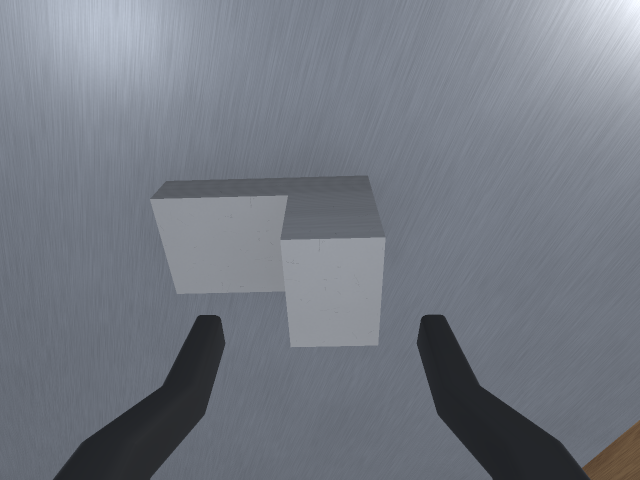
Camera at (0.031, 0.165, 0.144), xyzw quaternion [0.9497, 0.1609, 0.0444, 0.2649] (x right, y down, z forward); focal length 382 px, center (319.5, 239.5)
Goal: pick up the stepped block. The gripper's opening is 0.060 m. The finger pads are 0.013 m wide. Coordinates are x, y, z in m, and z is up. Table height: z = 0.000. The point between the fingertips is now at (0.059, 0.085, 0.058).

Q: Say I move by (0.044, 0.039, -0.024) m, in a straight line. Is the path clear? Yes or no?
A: No

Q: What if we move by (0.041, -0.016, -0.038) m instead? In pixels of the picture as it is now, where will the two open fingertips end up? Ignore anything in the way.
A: (328, 316) and (467, 316)

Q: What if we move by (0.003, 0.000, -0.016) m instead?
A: (242, 300) and (416, 300)
